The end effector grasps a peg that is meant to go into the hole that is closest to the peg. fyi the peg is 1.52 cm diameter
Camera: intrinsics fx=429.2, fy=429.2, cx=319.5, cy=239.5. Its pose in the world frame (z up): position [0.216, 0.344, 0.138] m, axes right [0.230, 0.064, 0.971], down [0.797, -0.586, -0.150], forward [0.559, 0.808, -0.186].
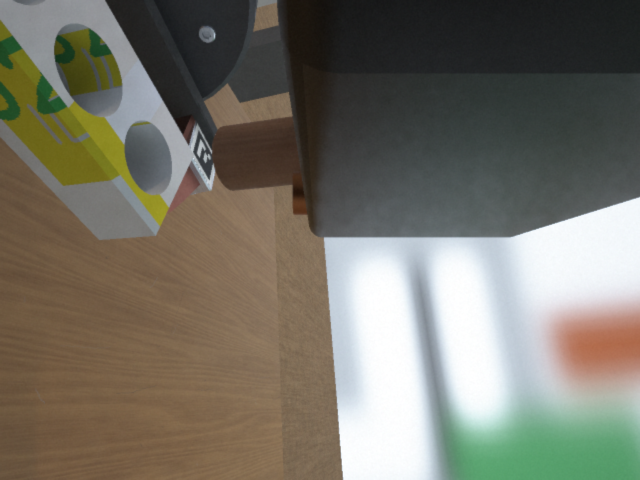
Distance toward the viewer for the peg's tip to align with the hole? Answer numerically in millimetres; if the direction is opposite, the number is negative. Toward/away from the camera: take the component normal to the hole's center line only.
7
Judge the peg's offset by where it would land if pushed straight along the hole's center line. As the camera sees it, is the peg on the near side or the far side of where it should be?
the far side
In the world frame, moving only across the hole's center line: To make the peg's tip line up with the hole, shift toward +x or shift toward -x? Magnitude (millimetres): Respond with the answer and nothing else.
-x, 5 mm
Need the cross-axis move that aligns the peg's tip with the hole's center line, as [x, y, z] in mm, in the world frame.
[-4.8, -5.2, -0.4]
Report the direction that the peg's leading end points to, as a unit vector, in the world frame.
[-0.03, 0.11, -0.99]
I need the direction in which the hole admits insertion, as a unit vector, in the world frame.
[-0.03, 0.11, -0.99]
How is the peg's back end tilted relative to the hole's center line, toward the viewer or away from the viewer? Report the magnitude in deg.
0°
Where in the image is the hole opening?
[150, 158]
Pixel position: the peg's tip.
[226, 159]
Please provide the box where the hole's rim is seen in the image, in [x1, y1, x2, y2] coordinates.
[124, 120, 172, 194]
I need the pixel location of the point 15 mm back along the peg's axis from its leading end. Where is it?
[285, 152]
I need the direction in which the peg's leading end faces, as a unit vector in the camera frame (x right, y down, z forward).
[-0.96, 0.06, 0.26]
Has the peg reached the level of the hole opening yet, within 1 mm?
No
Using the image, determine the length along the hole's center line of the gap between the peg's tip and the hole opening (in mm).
16 mm
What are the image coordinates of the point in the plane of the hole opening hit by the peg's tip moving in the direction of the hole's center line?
[168, 166]
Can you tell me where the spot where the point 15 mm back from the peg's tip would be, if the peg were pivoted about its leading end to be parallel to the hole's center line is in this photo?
[285, 152]
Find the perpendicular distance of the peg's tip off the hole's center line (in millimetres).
7 mm
